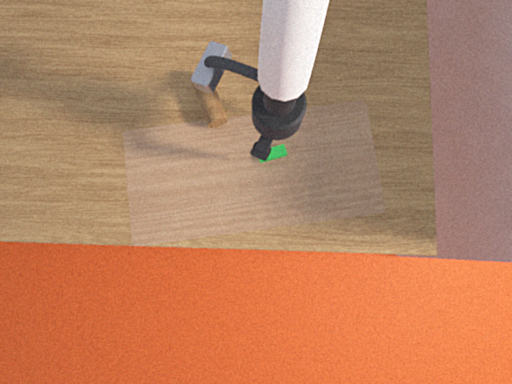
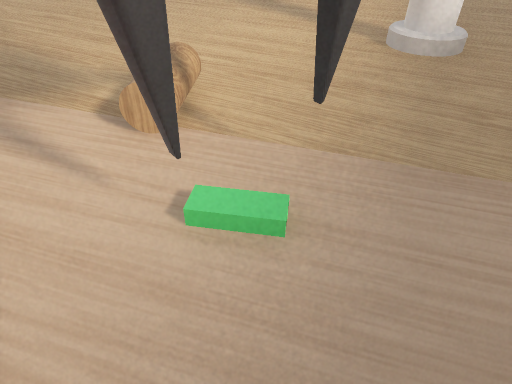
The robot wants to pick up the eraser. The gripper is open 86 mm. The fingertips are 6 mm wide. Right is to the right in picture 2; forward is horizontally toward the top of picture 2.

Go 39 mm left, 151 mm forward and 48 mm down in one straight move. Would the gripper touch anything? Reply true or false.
true
